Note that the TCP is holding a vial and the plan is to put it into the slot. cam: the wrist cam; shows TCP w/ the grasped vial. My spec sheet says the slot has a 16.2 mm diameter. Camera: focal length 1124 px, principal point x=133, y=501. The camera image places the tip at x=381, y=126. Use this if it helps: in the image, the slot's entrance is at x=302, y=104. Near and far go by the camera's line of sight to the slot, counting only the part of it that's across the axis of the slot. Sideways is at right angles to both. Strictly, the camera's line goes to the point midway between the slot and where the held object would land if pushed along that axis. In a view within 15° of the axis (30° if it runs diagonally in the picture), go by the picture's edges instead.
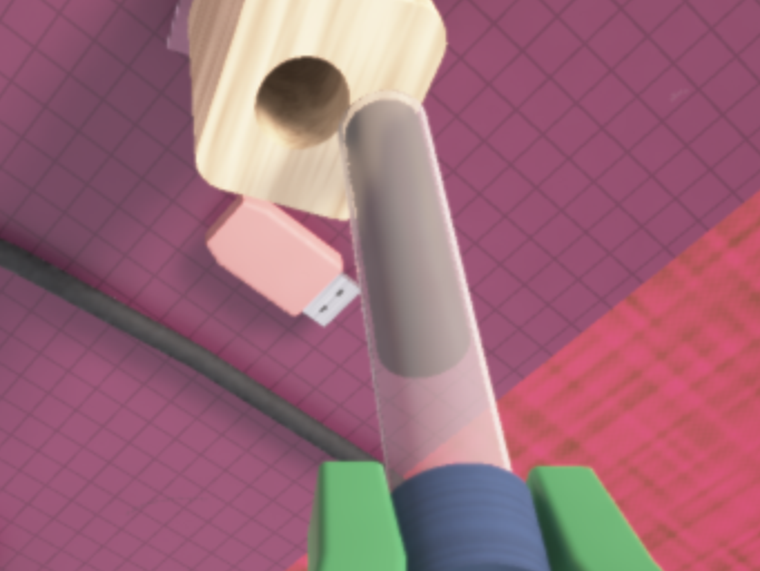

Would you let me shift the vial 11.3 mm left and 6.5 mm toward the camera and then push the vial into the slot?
Not yet. Tilt the vial's back end 4 deg right and 7 deg toward the camera, pivoting on its tip. Then make that move, and push it straight in.
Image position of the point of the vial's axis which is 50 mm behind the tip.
x=419, y=326
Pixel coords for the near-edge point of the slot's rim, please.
x=288, y=59
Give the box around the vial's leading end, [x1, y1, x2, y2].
[341, 91, 421, 161]
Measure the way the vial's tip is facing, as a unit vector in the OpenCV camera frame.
[0.03, -0.77, 0.64]
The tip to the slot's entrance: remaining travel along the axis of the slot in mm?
5.1 mm
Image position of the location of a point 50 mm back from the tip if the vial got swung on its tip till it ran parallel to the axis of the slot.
x=436, y=282
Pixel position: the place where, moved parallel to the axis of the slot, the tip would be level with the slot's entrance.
x=376, y=114
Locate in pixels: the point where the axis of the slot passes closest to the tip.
x=305, y=116
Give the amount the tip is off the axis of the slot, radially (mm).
13.0 mm
